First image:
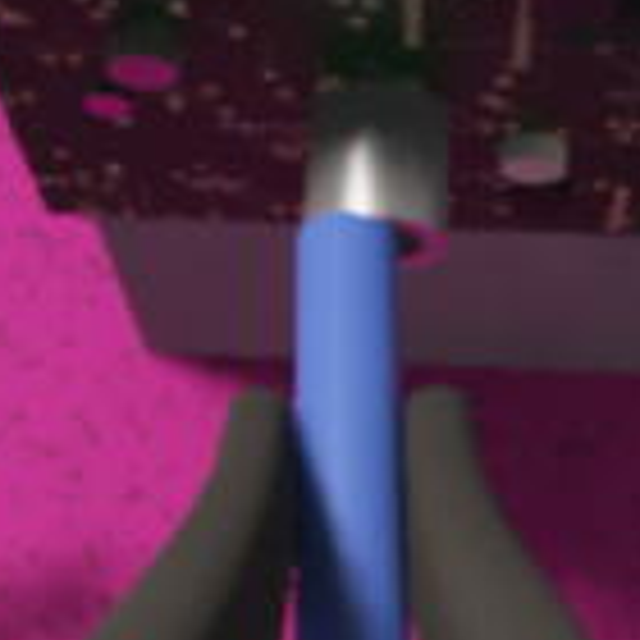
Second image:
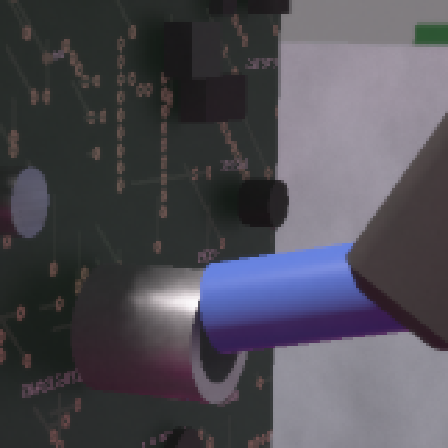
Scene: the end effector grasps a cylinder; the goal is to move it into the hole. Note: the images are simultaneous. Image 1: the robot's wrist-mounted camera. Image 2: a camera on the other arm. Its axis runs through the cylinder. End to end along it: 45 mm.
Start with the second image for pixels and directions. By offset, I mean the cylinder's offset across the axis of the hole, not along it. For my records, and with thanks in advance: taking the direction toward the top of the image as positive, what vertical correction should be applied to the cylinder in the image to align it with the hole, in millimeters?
-3.1 mm
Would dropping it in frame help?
Yes
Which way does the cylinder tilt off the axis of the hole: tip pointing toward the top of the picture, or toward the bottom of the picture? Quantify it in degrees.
down, 12°
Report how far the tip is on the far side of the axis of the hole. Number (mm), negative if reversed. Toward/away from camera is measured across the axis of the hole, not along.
-3.1
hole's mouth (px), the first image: (374,243)
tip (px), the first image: (347,239)
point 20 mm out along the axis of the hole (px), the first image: (368,447)
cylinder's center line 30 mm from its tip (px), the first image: (351,541)
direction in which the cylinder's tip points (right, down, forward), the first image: [0.03, -0.72, 0.69]
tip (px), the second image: (219,308)
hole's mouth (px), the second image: (220,337)
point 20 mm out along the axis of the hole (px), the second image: (397,354)
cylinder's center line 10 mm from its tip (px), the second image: (308,296)
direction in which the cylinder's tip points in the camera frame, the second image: [-0.88, 0.11, 0.47]
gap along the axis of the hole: 1.1 mm
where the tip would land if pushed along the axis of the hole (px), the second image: (210,307)
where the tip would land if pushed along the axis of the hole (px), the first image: (348,228)
